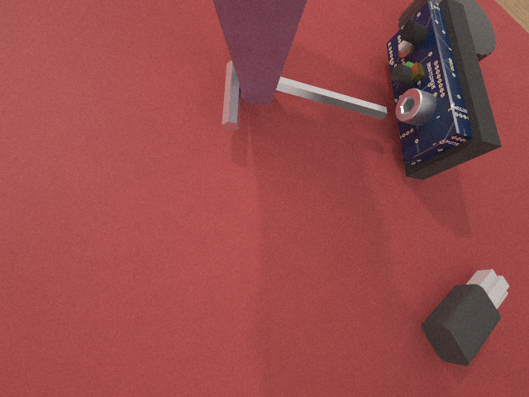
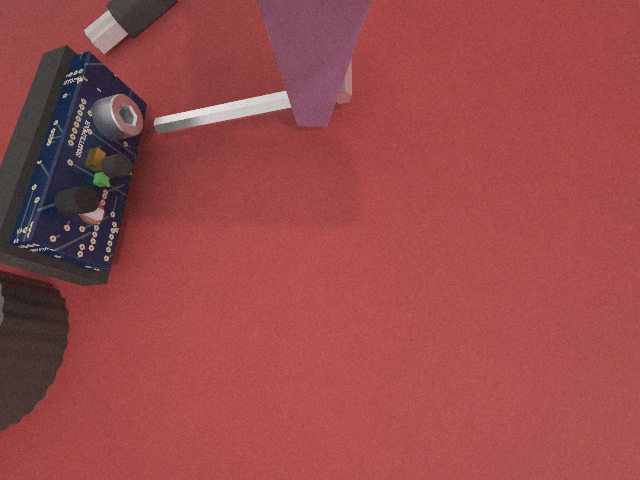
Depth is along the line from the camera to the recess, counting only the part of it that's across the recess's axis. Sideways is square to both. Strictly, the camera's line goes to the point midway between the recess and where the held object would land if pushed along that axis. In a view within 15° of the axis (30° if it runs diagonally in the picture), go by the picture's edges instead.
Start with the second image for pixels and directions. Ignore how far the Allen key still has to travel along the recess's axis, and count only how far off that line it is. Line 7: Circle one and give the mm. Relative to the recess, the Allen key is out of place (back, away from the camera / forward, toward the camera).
Back, away from the camera, 5.8 mm
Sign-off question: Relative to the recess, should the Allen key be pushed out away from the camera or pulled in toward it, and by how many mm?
In toward the camera, 5.8 mm
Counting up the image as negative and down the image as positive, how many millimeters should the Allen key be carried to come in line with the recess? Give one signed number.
-5.8 mm
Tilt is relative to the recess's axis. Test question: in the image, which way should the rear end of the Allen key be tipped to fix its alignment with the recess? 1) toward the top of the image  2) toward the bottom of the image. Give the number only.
1
